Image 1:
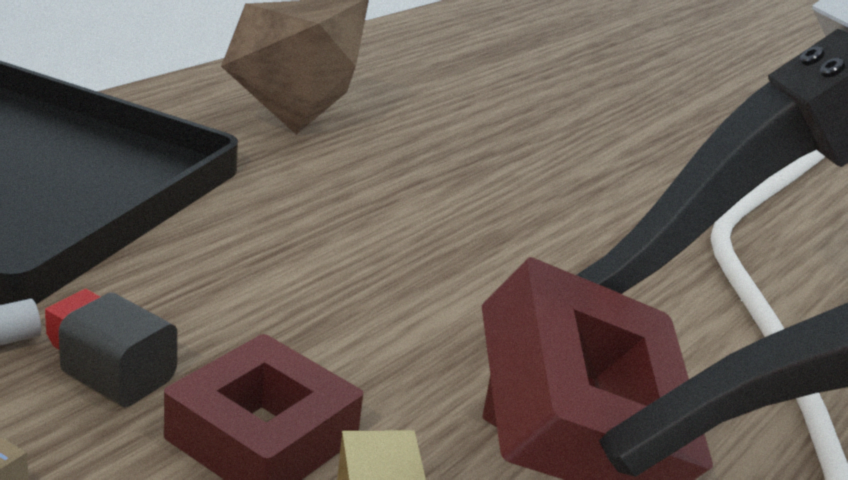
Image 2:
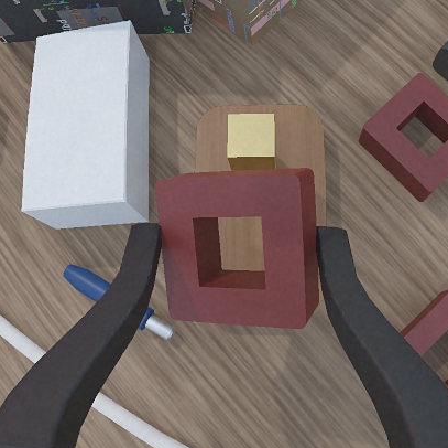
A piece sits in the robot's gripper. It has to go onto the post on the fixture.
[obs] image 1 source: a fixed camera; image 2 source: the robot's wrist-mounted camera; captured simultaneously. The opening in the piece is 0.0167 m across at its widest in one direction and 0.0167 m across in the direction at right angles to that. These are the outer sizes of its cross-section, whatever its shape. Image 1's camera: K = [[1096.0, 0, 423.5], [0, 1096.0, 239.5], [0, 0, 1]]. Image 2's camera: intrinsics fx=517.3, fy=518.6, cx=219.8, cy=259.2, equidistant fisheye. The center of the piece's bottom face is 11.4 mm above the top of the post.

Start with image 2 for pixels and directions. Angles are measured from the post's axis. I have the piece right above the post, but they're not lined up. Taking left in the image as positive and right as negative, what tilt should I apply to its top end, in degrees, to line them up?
-20°
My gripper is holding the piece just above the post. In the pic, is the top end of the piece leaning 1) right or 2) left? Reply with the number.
2
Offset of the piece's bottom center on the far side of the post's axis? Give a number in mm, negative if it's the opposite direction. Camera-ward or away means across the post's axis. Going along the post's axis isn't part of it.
-32
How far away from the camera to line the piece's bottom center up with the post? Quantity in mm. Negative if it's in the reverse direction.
32
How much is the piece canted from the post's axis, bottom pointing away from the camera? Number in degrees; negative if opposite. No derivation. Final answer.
21
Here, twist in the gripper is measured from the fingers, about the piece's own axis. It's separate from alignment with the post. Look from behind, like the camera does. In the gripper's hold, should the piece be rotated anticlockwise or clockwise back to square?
It should be rotated clockwise by 6 degrees.
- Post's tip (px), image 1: (383, 455)
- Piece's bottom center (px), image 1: (567, 403)
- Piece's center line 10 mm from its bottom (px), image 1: (601, 373)
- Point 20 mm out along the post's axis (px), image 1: (395, 366)
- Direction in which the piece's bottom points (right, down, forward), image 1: [-0.54, 0.61, 0.58]
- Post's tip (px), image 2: (251, 134)
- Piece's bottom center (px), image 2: (249, 239)
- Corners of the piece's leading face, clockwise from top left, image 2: (181, 173), (313, 167), (319, 307), (194, 300)
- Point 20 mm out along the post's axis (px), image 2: (246, 105)
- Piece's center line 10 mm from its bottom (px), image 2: (235, 248)
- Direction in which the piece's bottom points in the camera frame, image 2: [0.38, -0.26, 0.89]
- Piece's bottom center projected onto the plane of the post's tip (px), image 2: (252, 246)
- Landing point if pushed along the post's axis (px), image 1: (555, 451)
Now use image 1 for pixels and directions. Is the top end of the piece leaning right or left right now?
Right
